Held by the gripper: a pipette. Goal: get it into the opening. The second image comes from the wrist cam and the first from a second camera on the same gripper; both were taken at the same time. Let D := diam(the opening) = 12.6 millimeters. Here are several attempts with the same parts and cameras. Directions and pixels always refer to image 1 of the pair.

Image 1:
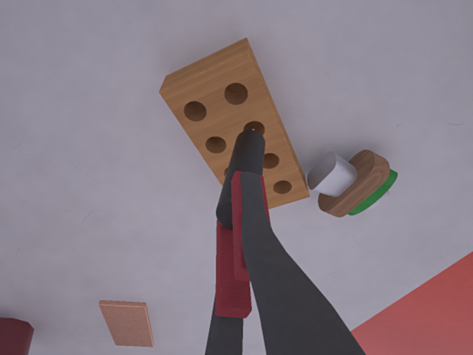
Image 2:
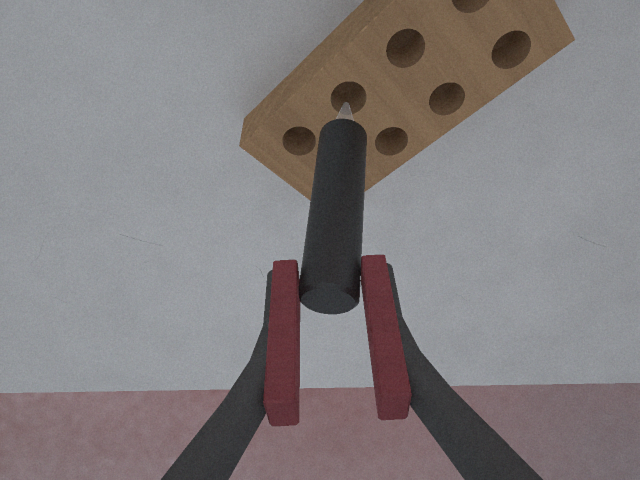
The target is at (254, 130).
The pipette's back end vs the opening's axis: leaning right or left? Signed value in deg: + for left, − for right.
+6

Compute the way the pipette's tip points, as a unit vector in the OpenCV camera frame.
[0.12, -0.53, 0.84]

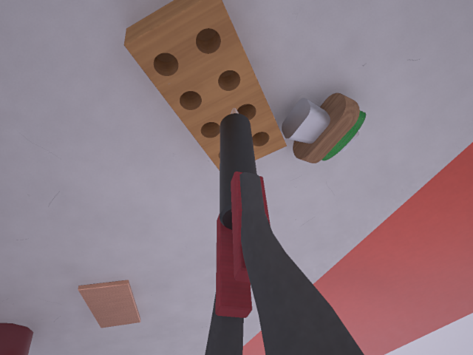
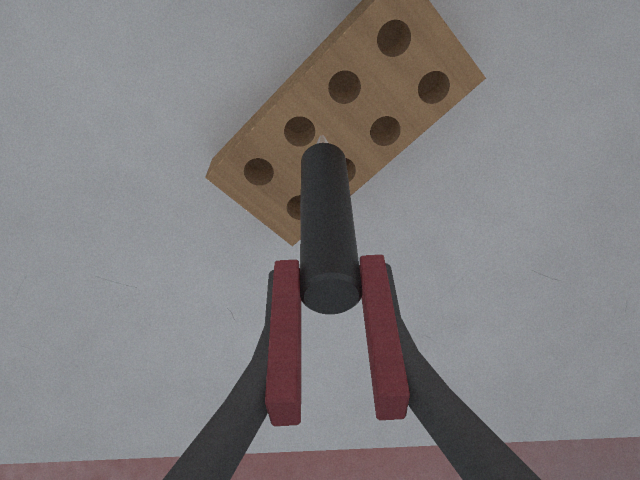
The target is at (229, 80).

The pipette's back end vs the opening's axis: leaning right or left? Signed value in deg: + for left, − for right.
+7

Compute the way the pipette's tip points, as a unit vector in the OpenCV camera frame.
[-0.04, -0.68, 0.74]

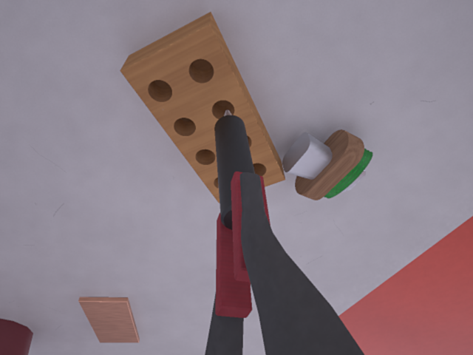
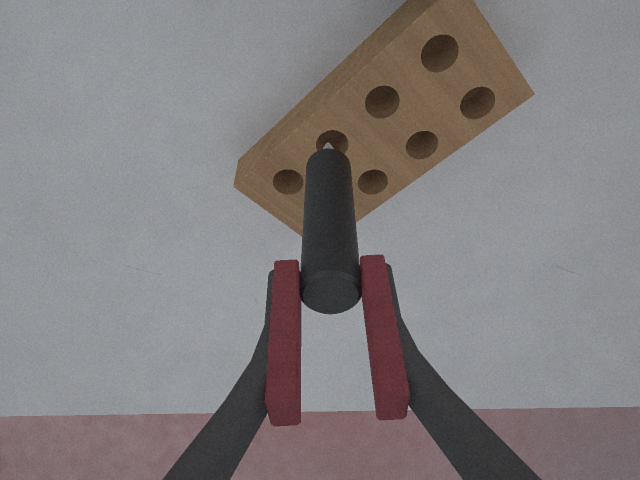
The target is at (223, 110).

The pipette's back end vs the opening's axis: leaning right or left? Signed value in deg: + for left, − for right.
-3

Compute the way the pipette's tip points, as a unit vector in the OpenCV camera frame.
[-0.09, -0.66, 0.74]

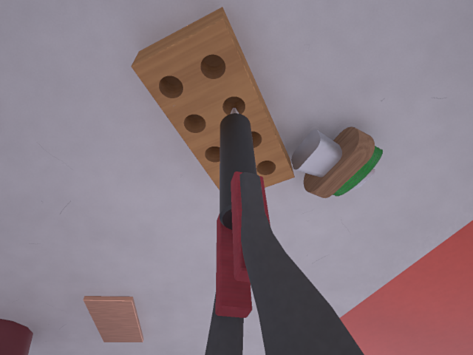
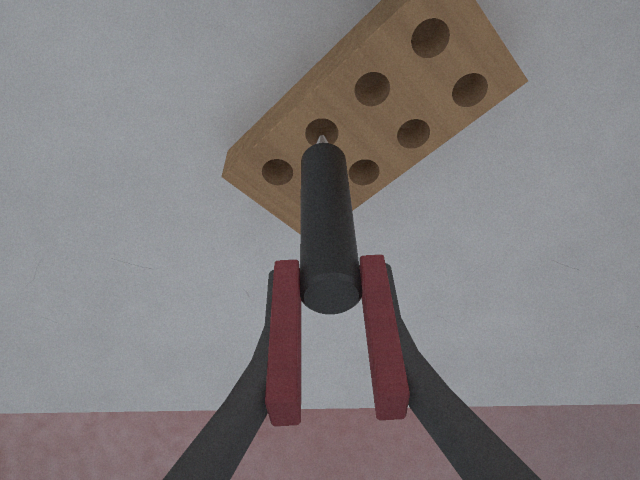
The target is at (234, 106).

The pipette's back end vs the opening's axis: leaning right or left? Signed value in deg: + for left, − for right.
0

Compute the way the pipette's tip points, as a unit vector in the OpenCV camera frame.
[-0.04, -0.68, 0.74]

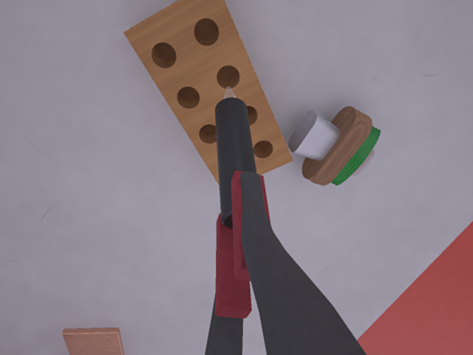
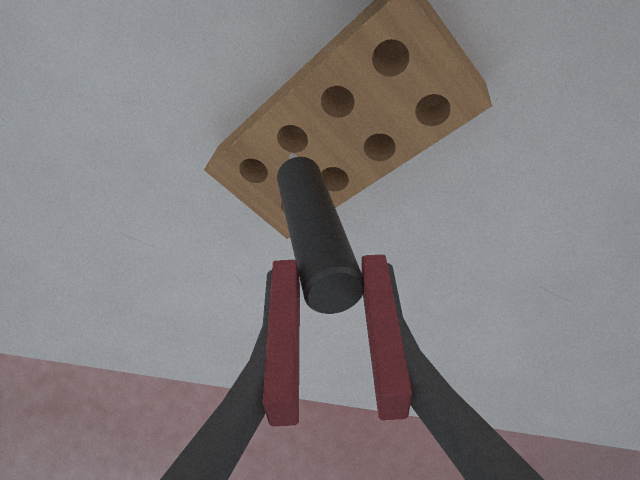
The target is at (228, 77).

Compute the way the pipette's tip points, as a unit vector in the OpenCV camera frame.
[-0.08, -0.80, 0.60]
